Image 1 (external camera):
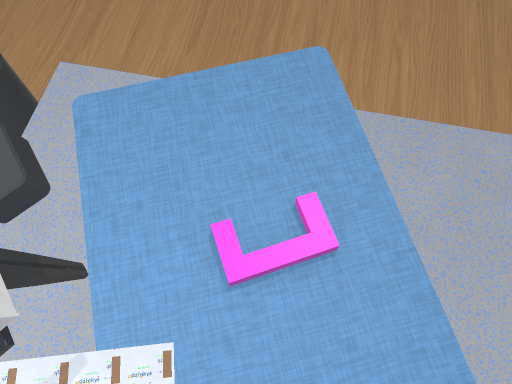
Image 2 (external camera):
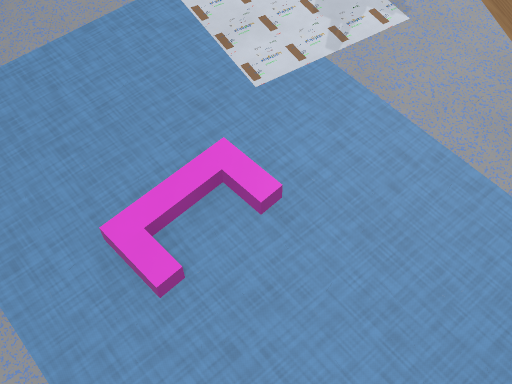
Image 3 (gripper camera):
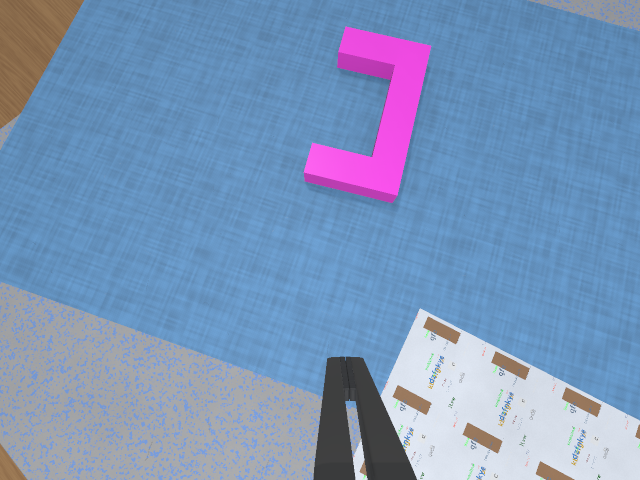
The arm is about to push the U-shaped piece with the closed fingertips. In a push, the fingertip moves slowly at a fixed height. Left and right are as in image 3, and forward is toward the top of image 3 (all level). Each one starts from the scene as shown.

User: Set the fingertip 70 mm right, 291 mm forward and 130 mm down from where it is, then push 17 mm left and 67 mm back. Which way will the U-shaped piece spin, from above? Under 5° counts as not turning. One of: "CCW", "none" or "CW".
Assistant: none

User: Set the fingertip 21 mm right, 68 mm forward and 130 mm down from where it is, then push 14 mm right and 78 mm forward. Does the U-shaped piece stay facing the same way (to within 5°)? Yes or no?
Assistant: Yes

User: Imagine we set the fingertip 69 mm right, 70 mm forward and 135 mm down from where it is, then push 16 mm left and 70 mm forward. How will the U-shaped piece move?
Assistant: It slides, and turns clockwise by about 10° (seen from above).

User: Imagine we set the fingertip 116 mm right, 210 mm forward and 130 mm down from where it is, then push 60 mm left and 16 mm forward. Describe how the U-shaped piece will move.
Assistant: It slides, and turns counterclockwise by about 20° (seen from above).

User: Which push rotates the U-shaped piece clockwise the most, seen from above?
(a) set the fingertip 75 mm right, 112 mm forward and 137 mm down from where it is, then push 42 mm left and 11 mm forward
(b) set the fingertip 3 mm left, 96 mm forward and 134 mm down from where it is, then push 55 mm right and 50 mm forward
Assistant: (a)

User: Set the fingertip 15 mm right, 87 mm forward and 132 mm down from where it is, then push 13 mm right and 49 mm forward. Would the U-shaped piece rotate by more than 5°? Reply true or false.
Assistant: false

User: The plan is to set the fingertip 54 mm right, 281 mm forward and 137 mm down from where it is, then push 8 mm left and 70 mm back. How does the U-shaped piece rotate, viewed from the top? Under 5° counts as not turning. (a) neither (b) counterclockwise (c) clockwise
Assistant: a

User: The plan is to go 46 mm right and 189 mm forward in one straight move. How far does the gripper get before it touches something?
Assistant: All the way
